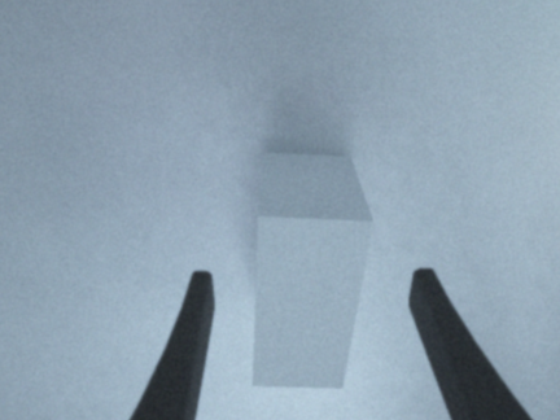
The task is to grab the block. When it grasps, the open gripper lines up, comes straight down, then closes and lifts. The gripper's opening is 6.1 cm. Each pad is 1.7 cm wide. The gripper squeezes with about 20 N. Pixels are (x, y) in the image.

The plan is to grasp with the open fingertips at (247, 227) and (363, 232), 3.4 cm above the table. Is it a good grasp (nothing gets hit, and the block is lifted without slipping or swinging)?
Yes
